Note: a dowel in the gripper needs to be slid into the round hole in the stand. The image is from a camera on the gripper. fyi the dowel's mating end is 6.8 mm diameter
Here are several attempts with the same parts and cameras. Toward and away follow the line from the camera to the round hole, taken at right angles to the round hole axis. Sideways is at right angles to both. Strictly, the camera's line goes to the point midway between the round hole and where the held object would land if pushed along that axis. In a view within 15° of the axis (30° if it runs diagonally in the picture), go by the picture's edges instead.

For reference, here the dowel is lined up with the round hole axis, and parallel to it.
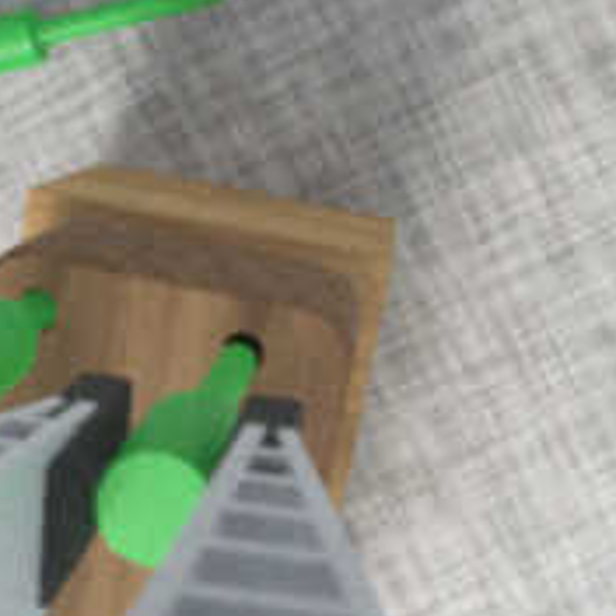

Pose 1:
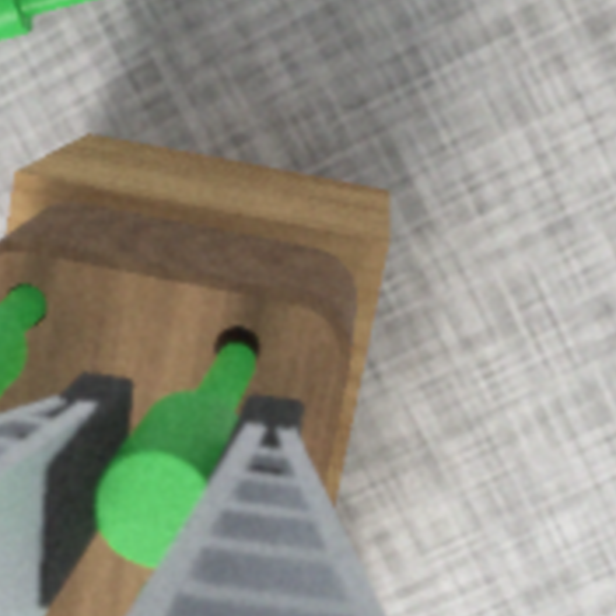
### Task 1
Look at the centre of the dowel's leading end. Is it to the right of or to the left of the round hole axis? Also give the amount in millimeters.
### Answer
Right, 1 mm

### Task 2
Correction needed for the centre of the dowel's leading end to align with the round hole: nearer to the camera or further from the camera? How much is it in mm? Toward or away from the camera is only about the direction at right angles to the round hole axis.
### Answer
Nearer, 2 mm
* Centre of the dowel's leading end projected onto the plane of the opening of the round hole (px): [238, 358]
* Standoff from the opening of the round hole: 3 mm

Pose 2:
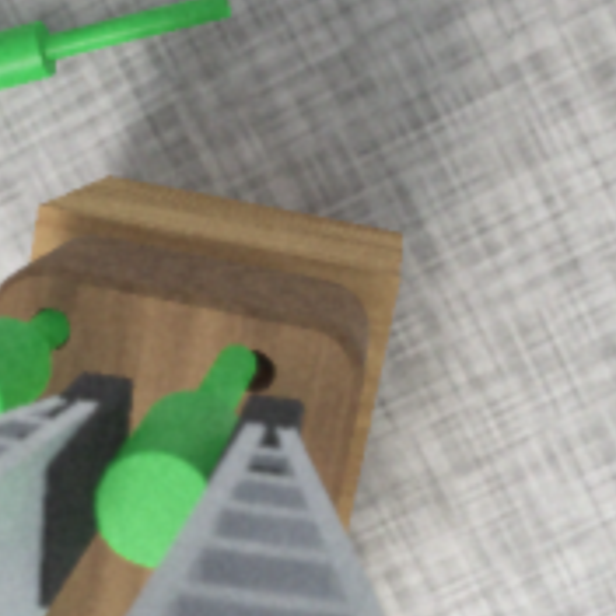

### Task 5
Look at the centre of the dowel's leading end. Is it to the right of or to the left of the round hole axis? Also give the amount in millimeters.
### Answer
Left, 2 mm

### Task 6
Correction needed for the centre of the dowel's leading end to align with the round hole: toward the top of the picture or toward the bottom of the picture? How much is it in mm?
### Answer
Down, 4 mm
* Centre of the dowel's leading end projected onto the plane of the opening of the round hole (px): [243, 350]
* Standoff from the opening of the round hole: 10 mm

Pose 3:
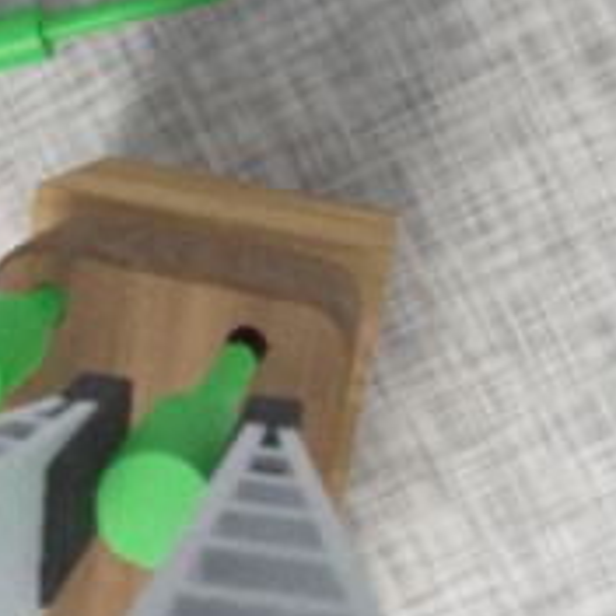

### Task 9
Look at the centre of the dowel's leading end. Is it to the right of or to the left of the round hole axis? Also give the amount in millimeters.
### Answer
0 mm

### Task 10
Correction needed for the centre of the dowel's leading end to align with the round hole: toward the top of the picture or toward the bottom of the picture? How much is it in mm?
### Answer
0 mm
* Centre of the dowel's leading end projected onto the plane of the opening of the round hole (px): [246, 343]

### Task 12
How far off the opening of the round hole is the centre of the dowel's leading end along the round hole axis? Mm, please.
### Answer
Unclear when looking along the axis: about 0 to 20 mm. A side view would help.

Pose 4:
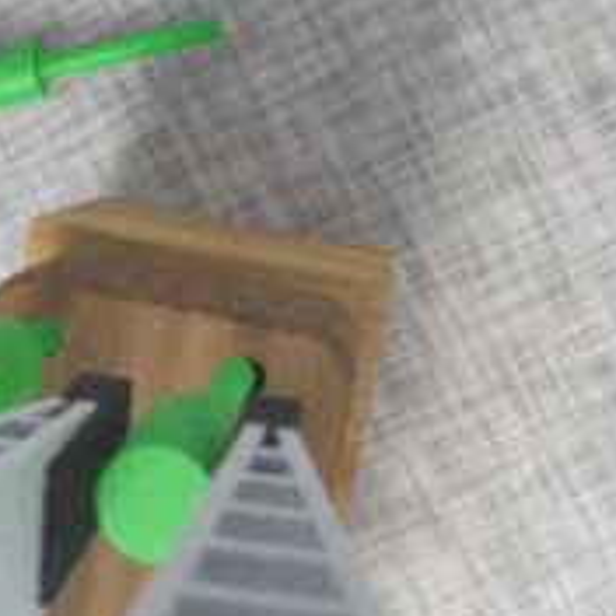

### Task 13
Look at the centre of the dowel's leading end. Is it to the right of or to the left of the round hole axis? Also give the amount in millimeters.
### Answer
Left, 1 mm

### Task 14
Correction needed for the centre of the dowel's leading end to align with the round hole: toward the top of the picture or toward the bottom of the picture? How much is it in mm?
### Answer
Down, 3 mm
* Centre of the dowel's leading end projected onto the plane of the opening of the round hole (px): [241, 363]

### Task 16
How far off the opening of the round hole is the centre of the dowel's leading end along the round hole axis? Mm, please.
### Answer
Unclear when looking along the axis: about 0 to 15 mm. A side view would help.

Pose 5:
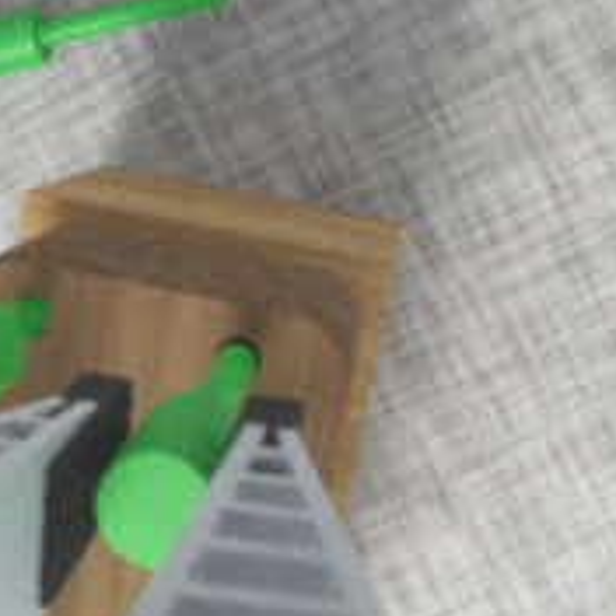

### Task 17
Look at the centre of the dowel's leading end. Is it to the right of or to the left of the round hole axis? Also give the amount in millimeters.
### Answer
0 mm

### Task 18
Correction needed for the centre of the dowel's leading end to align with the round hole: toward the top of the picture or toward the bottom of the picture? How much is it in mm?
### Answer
0 mm
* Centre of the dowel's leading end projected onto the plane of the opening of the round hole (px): [238, 359]
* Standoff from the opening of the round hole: 3 mm
